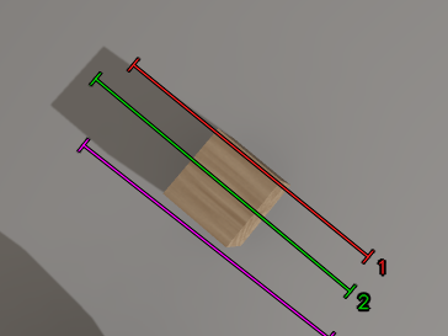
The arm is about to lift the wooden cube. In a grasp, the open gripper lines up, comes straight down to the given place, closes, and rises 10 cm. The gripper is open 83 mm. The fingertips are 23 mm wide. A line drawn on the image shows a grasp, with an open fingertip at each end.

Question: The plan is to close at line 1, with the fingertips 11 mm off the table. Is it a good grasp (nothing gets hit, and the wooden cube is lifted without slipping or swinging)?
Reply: Yes
